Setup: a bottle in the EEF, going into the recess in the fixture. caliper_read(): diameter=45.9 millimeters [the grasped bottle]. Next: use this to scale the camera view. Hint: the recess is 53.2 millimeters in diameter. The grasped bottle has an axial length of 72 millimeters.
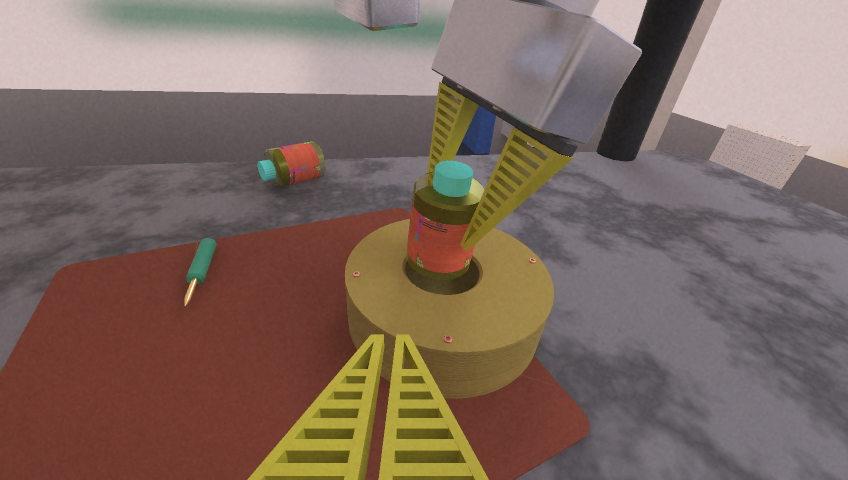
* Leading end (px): (437, 259)
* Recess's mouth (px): (442, 267)
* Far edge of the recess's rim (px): (444, 246)
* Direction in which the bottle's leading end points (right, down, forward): [-0.11, 0.78, 0.62]
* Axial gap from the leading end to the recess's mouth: 2.2 mm
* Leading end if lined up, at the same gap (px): (442, 264)
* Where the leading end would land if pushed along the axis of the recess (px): (437, 261)

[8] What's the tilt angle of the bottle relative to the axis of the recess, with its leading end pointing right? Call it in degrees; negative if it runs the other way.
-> -3

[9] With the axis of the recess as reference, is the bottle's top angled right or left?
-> Right

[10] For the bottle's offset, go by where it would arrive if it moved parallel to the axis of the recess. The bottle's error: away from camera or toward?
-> Away from the camera.

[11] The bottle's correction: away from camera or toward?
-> Toward the camera.

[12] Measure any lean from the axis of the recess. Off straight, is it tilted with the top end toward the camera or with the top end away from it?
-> Top toward

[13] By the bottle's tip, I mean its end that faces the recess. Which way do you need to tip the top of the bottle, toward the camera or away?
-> away
